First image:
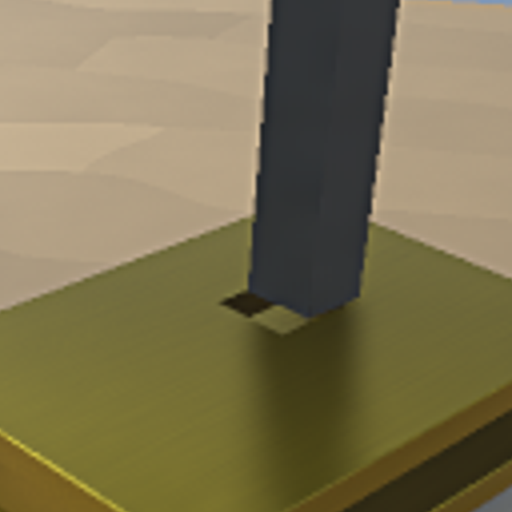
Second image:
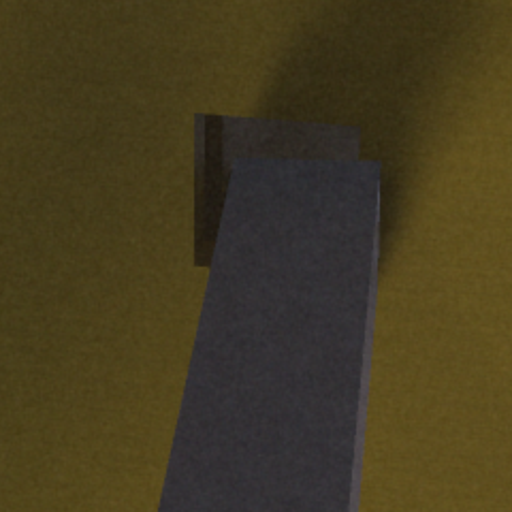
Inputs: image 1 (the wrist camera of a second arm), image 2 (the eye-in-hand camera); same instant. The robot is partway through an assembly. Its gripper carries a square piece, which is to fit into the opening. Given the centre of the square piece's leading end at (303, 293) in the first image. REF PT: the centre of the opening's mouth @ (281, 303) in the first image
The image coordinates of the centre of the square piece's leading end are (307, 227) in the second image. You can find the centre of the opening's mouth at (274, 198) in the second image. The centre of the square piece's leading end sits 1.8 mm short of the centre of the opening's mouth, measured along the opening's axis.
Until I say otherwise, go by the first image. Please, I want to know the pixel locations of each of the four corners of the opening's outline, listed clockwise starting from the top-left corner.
(217, 302), (281, 275), (345, 305), (282, 334)
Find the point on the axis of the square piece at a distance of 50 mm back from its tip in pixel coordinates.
(330, 46)
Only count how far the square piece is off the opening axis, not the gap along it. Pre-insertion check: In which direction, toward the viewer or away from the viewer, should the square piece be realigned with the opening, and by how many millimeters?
Toward the viewer, 1 mm
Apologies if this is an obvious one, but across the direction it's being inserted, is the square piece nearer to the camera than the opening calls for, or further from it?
further
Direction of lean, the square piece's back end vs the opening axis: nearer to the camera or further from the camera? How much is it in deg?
further, 1°
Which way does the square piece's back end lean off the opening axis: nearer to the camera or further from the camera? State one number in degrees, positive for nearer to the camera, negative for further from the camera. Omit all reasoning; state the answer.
-1
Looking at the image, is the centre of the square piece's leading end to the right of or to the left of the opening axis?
right
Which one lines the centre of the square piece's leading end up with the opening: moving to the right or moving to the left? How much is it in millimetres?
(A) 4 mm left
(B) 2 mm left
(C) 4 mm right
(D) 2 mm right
A
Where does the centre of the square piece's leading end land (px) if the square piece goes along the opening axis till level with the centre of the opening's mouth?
(303, 301)
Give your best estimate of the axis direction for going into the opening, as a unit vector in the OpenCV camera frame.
[-0.03, 0.79, 0.61]
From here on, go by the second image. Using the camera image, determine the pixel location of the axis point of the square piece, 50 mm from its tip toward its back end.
(271, 473)
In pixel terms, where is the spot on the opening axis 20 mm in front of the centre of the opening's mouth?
(248, 278)
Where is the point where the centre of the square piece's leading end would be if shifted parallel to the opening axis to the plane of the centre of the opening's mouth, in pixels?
(309, 220)
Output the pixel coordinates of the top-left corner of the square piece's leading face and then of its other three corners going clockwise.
(234, 157), (380, 161), (377, 293), (237, 289)
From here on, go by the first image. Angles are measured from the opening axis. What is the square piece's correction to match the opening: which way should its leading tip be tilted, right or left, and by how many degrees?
Right, 4 degrees
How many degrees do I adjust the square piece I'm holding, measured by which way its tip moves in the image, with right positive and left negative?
4°
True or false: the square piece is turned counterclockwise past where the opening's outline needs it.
True
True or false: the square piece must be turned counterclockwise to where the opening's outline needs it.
False
